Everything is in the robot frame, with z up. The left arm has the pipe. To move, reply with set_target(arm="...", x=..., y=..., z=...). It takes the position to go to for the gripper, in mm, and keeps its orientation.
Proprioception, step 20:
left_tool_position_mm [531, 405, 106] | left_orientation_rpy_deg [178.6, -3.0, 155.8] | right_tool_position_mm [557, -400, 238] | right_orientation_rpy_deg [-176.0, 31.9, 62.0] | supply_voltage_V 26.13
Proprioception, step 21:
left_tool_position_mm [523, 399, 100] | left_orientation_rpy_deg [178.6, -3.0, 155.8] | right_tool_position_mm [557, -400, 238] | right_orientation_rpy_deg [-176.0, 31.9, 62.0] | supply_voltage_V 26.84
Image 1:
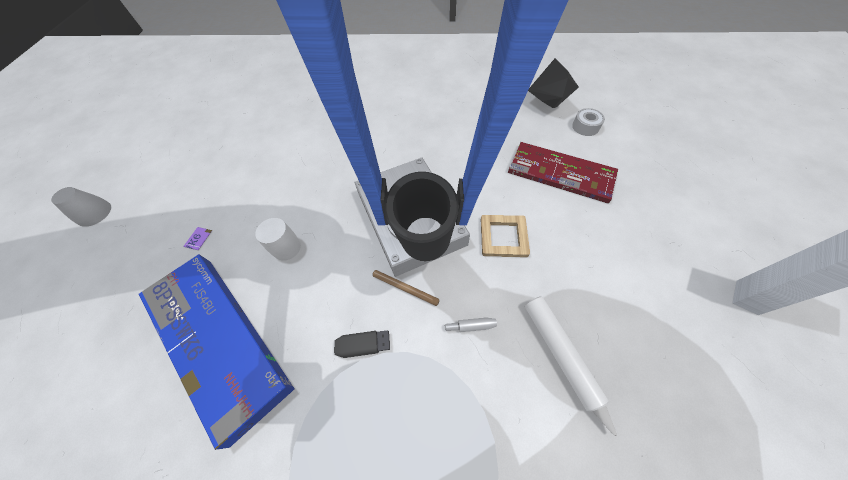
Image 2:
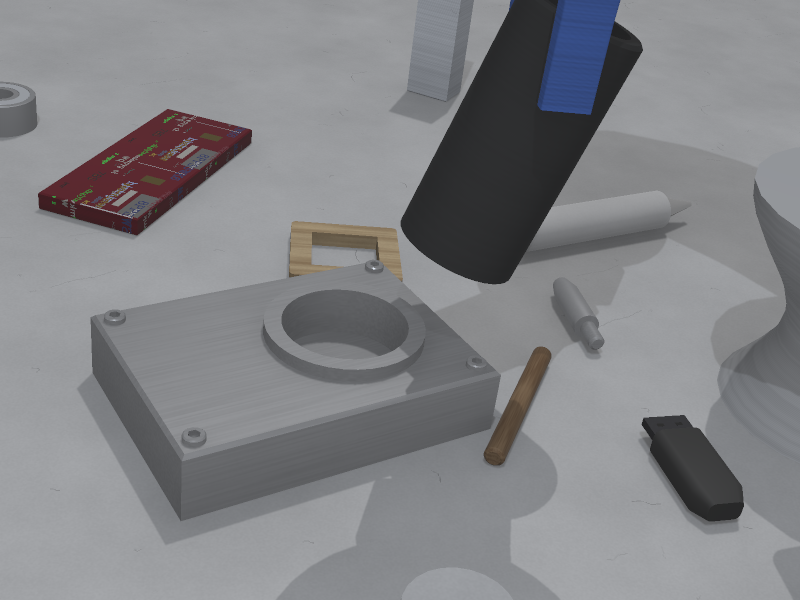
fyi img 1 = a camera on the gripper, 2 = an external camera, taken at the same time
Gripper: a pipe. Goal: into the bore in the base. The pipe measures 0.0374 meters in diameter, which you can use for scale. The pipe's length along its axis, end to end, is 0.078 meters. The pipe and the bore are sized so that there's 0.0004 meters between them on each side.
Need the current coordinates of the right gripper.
[557, -400, 238]
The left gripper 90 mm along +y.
set_target(arm="left", x=523, y=489, z=100)
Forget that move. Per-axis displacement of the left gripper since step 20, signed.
[-8, -6, -6]
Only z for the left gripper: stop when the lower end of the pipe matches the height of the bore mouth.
set_target(arm="left", x=523, y=399, z=79)
